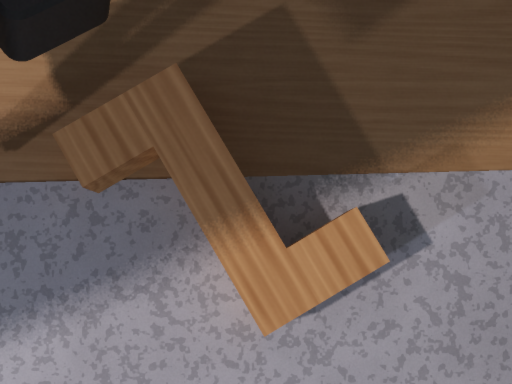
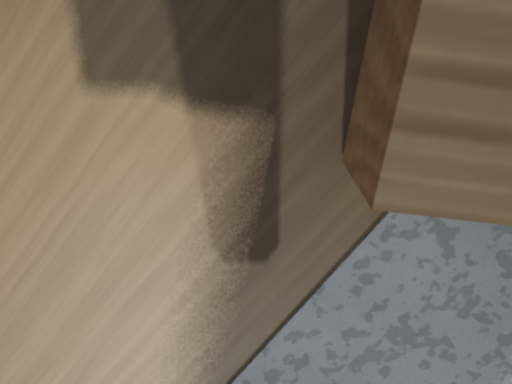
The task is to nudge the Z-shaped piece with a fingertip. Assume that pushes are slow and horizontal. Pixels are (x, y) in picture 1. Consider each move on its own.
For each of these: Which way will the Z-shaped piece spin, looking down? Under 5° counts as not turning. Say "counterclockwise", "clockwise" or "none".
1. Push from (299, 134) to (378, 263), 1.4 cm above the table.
clockwise
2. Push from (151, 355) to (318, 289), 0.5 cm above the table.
counterclockwise
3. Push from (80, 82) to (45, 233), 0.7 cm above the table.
counterclockwise
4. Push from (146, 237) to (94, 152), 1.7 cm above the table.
clockwise
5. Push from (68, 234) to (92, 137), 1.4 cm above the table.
clockwise
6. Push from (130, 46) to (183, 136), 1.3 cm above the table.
none
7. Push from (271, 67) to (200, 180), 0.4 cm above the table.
counterclockwise
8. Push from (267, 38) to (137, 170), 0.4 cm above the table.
counterclockwise
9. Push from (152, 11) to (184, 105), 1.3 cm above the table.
none
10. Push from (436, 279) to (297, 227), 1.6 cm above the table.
none
